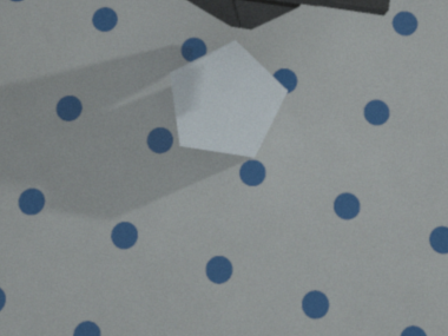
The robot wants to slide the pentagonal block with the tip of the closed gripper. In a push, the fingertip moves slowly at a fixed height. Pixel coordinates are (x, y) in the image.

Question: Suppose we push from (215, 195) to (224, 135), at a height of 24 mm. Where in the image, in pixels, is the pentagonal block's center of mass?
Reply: (228, 106)

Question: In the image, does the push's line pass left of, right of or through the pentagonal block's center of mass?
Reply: Through it

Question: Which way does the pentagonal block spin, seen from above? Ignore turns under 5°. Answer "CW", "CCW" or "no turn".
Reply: no turn
